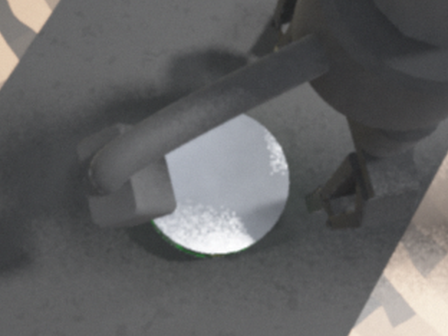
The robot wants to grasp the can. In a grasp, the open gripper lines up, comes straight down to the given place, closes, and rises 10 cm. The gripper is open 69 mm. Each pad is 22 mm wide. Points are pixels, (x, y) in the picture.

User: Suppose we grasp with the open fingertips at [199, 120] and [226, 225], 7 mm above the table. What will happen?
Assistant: A finger hits the can on the way in.
